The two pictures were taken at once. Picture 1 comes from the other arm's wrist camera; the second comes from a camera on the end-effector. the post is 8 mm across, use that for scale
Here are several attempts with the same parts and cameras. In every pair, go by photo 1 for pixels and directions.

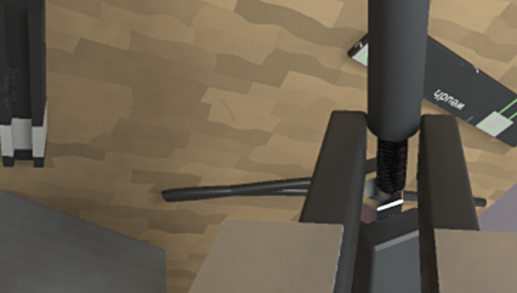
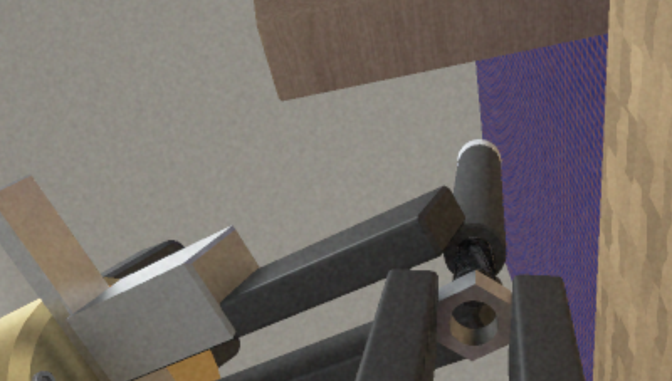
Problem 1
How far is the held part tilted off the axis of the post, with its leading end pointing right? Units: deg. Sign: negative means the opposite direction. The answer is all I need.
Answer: +2
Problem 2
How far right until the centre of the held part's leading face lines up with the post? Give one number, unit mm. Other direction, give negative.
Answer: +3
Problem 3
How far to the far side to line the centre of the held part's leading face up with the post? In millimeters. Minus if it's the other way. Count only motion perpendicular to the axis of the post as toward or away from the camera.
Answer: +1
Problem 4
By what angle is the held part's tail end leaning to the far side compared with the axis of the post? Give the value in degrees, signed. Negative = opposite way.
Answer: -1
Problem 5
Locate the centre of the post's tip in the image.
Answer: (390, 184)
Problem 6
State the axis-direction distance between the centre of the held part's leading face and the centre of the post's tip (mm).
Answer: 0 mm

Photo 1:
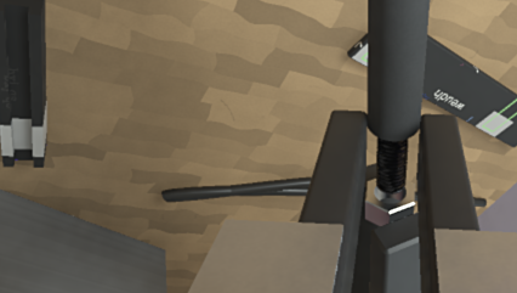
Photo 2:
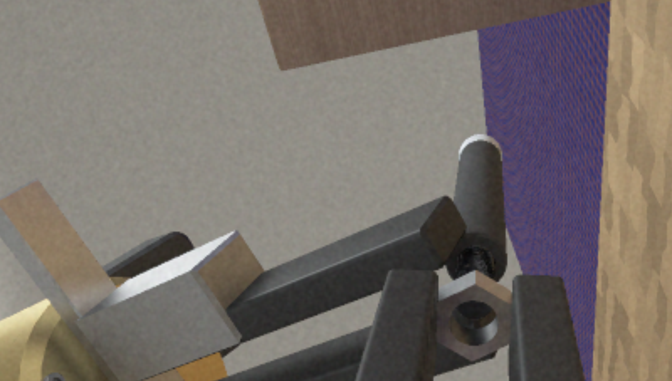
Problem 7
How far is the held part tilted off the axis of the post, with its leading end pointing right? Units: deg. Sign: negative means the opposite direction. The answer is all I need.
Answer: 0
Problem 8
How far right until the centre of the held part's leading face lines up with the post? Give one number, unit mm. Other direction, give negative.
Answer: 0
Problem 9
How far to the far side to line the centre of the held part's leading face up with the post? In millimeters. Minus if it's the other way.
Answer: 0
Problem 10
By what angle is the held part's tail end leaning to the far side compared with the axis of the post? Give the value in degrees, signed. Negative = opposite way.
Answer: 0
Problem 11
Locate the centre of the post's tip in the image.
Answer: (390, 184)
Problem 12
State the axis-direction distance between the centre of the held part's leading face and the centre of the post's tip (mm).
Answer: 3 mm

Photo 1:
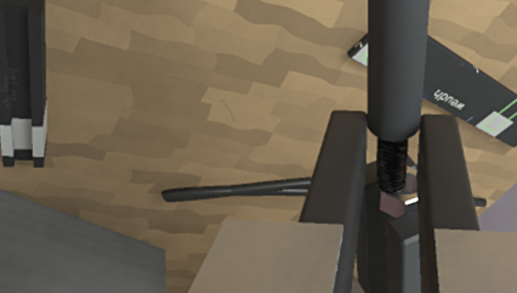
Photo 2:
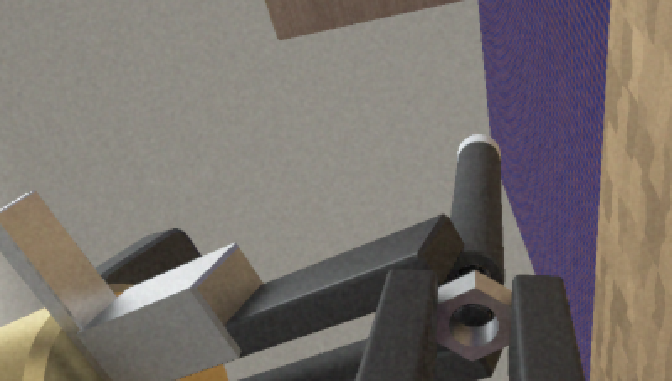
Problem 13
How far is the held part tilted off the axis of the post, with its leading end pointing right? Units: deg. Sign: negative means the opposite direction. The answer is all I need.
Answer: +2
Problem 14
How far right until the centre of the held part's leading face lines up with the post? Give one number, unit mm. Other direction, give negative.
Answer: -4
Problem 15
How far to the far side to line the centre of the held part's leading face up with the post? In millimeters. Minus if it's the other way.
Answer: -3
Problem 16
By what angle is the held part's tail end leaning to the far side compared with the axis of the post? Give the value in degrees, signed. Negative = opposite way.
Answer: -1
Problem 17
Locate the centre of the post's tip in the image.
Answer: (390, 184)
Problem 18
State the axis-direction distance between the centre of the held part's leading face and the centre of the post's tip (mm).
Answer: 2 mm

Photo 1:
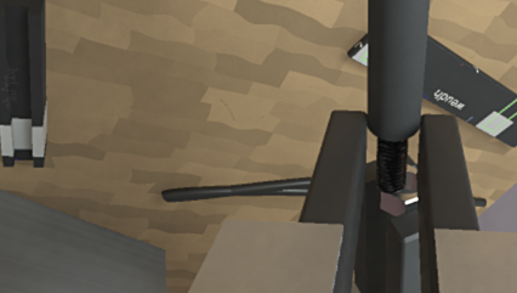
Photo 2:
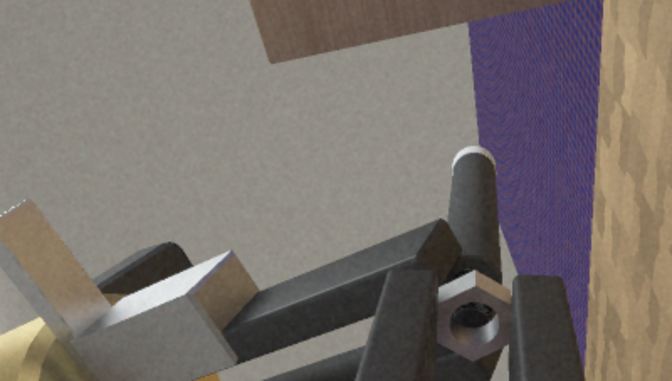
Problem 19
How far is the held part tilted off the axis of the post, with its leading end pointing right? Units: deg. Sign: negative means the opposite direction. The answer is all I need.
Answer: +2
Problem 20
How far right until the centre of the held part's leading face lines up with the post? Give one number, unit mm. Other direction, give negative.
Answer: -4
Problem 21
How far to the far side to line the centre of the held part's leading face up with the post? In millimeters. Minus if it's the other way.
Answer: -3
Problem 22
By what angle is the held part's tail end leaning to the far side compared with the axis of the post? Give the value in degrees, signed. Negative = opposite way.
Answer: 0
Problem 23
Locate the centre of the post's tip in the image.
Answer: (390, 184)
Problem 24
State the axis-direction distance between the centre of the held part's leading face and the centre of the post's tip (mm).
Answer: 2 mm

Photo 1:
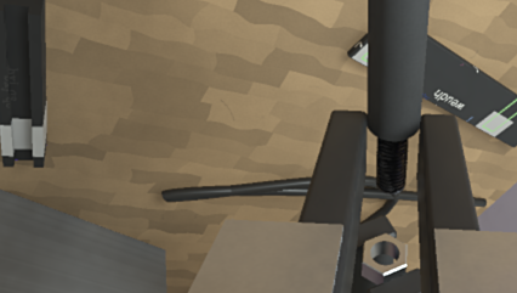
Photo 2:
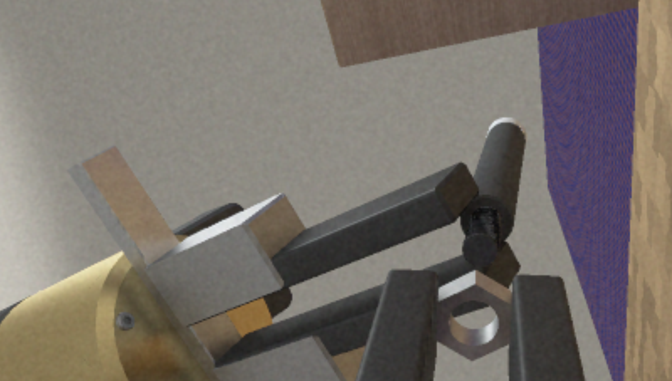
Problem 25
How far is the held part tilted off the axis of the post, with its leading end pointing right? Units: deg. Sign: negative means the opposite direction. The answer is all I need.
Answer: +2
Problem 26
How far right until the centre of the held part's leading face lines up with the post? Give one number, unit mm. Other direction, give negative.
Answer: +1
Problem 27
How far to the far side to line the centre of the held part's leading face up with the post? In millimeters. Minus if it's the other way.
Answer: -1
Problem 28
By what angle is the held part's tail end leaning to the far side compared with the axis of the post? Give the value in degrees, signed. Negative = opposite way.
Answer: +4
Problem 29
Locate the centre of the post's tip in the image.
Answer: (390, 184)
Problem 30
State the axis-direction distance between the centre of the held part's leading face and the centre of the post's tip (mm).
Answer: 29 mm
